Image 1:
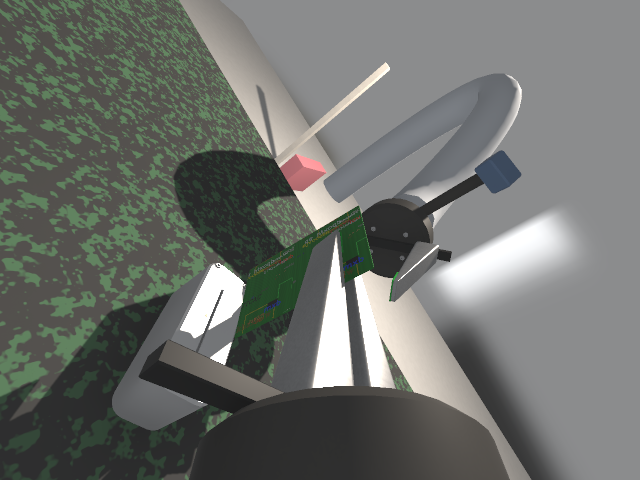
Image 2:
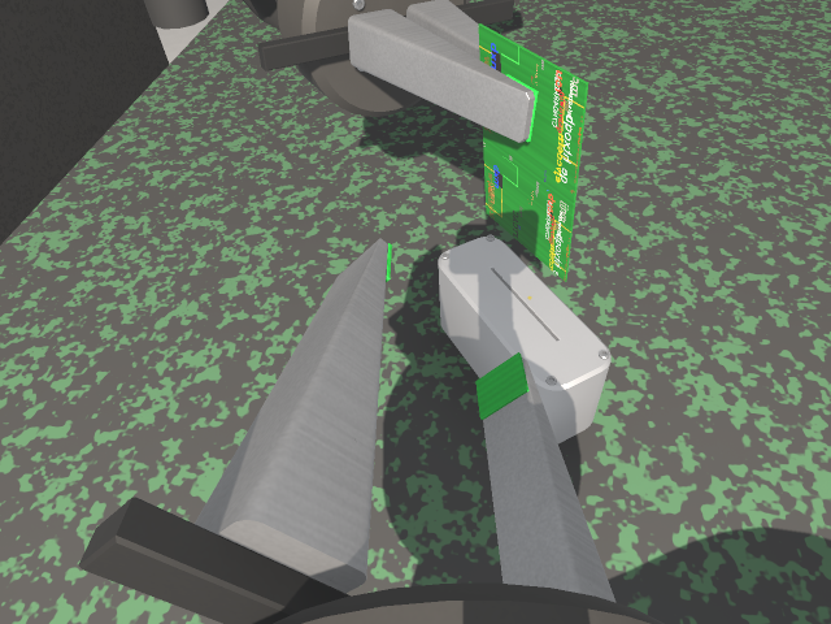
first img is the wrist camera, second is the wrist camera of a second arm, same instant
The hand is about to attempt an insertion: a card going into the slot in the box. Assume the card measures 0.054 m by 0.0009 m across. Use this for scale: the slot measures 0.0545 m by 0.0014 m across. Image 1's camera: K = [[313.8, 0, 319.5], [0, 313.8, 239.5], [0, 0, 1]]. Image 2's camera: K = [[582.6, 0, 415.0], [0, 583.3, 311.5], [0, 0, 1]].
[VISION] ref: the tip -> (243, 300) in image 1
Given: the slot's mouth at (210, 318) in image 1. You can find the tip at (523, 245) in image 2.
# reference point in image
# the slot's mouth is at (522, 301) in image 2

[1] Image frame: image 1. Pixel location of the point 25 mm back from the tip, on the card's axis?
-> (274, 282)
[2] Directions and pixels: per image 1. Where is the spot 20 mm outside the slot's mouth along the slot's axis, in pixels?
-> (230, 305)
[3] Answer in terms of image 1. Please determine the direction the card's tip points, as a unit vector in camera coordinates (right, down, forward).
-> [-0.82, 0.47, 0.33]
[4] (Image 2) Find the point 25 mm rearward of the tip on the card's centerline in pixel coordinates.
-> (525, 199)
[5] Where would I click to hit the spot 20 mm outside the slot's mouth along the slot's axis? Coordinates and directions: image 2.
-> (526, 270)
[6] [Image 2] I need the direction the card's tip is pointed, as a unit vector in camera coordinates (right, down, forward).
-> [0.12, 0.63, 0.76]
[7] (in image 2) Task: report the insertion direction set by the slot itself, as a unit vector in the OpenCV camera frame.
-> [0.06, 0.68, 0.73]
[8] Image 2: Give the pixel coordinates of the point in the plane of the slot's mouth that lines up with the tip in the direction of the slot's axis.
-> (518, 297)
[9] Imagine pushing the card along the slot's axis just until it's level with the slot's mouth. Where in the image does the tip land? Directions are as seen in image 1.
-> (209, 322)
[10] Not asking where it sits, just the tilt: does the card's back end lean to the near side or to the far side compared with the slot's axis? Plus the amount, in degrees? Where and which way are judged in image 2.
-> Near side, 3.8°
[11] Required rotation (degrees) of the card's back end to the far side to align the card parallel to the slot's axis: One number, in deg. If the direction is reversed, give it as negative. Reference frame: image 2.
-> 3.8
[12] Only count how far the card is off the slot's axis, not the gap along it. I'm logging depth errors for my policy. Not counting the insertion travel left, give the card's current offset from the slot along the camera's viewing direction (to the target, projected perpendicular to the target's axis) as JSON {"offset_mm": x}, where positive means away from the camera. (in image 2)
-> {"offset_mm": 2.2}
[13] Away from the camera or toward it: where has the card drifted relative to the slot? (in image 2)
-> Away from it
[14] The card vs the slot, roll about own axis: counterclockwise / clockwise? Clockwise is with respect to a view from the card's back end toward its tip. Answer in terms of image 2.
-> Counterclockwise
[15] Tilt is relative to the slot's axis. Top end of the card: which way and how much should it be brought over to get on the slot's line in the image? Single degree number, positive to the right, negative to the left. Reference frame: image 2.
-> 3.1°
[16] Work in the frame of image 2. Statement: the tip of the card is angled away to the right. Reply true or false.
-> true
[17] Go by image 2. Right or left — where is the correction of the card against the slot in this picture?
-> Right
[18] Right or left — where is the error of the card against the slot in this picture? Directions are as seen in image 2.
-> Left
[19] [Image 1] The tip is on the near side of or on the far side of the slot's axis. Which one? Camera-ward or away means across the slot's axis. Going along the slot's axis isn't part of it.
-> Near side
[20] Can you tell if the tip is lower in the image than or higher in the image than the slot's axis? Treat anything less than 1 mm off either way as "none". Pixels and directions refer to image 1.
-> Lower
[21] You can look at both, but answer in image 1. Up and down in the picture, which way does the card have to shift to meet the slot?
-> Up
